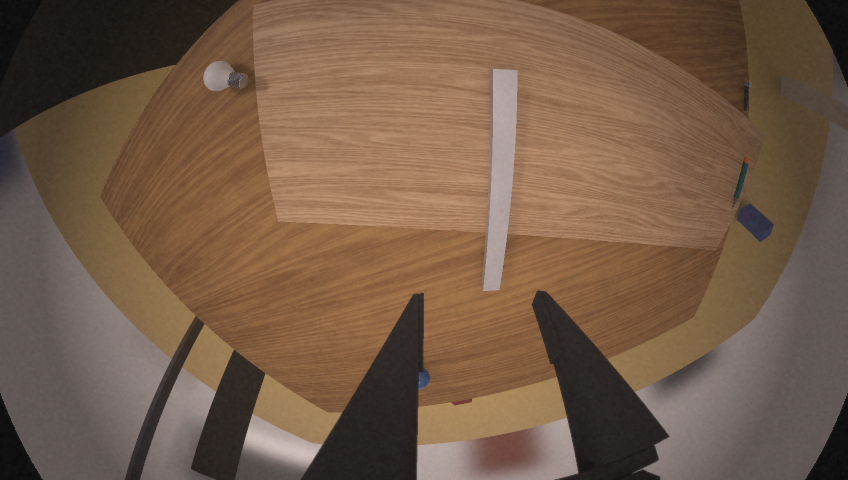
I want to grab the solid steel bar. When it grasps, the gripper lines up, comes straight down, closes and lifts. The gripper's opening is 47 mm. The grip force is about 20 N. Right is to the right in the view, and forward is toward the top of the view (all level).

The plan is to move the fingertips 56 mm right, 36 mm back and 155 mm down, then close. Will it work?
Yes.
